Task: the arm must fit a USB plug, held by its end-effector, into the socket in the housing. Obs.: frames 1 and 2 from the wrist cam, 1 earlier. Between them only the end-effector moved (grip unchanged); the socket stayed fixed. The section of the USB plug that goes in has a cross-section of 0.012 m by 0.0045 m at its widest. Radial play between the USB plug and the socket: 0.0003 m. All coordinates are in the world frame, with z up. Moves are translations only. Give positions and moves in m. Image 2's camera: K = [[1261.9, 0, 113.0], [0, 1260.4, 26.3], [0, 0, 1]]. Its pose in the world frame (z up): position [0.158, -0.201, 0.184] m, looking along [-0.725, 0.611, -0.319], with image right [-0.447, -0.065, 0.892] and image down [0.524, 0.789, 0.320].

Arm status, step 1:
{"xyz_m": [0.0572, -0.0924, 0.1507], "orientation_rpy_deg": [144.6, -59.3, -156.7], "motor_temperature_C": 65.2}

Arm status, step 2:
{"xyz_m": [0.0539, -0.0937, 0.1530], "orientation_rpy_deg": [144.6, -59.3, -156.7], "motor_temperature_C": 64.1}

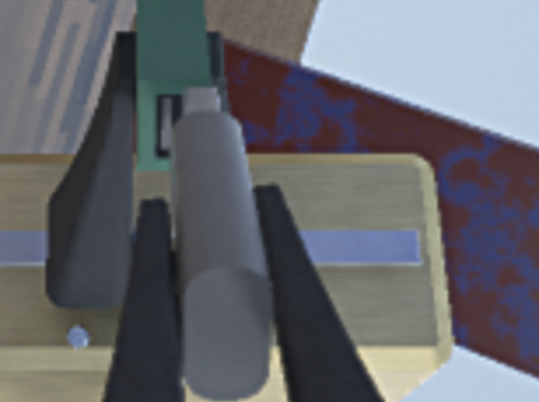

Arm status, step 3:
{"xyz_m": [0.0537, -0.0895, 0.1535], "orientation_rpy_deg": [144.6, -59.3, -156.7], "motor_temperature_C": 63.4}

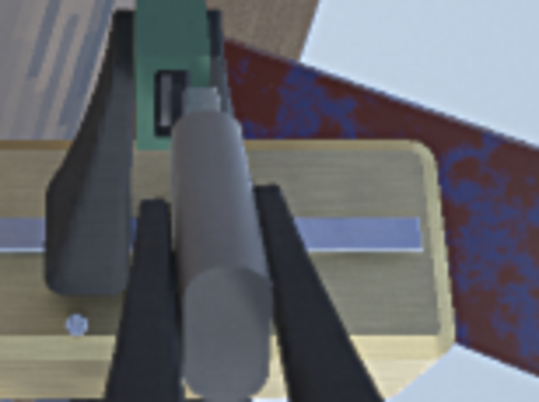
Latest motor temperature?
63.4 C
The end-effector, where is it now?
[0.0537, -0.0895, 0.1535]
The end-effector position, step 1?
[0.0572, -0.0924, 0.1507]
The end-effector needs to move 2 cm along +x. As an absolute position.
[0.0737, -0.0895, 0.1535]
